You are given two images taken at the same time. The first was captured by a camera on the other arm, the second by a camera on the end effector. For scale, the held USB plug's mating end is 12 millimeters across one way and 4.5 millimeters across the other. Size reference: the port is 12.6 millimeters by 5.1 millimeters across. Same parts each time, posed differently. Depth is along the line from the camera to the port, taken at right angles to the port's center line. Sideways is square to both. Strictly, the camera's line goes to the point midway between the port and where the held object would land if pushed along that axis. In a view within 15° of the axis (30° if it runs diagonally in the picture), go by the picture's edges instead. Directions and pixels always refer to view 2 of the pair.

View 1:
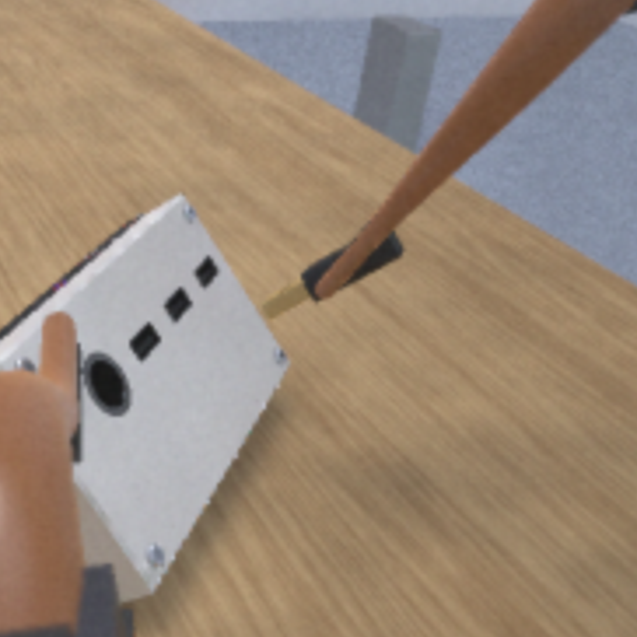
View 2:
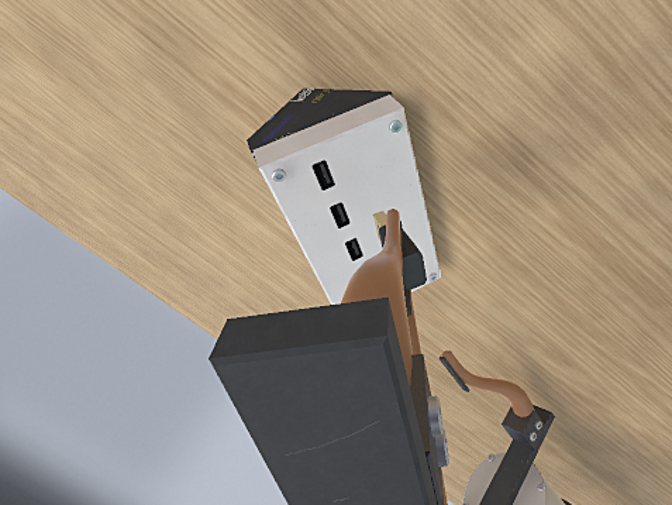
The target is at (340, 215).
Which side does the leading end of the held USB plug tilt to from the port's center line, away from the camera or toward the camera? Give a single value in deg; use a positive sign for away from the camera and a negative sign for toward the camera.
11
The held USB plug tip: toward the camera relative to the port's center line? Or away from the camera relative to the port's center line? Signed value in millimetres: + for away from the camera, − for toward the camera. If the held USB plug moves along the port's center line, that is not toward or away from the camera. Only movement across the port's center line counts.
-2.2
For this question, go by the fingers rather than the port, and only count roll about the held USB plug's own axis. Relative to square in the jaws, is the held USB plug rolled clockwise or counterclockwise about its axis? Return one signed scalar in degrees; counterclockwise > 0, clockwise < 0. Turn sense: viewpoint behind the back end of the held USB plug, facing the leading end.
0
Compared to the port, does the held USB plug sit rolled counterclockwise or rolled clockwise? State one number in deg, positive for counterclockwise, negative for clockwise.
-7

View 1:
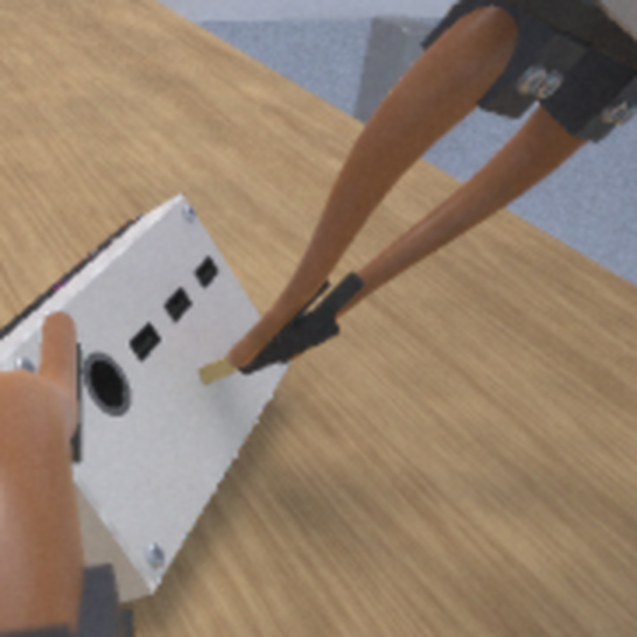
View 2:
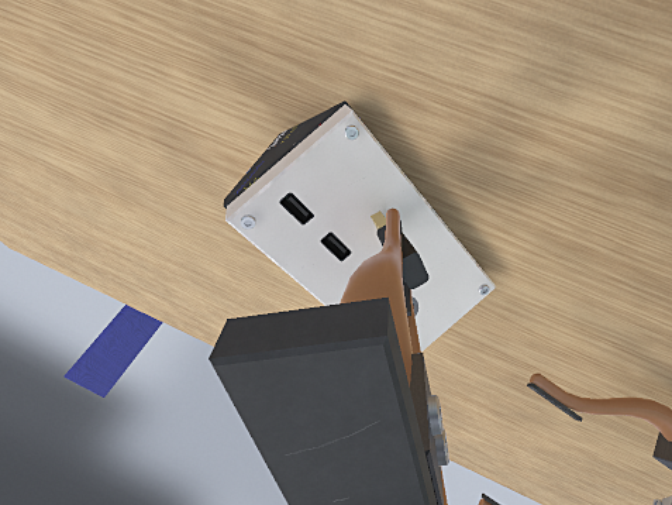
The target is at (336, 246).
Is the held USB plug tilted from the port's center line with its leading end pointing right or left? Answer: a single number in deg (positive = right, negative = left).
-1
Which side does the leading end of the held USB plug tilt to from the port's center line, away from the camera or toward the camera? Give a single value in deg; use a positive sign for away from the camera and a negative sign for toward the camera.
-4
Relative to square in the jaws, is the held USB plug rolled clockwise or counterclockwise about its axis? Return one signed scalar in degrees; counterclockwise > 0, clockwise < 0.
12
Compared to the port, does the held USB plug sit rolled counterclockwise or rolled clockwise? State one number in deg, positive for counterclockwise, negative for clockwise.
-14

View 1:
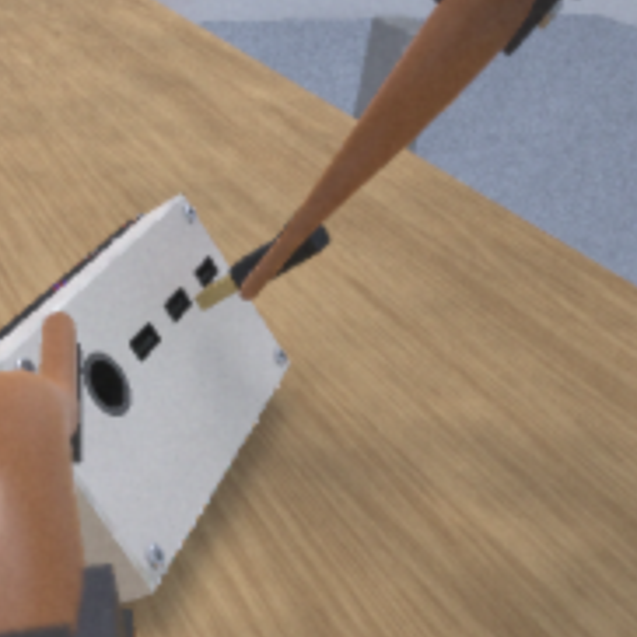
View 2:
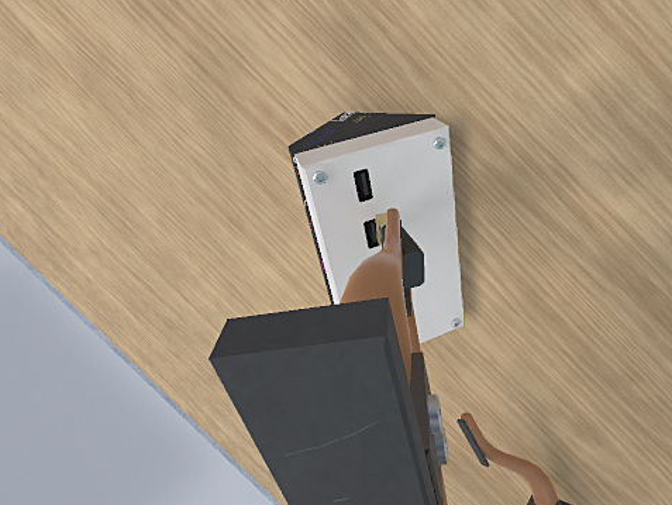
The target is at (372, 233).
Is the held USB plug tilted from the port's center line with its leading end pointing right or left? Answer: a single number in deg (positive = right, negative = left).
0
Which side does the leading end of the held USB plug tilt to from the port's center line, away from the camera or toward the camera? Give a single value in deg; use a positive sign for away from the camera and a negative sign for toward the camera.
4
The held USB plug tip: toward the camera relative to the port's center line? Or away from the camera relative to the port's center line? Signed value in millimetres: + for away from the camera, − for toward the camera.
-3.6
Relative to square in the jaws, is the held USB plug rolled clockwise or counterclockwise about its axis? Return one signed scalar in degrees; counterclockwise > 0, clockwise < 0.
-8
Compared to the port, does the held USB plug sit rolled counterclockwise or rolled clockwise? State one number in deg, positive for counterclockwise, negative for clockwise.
-6
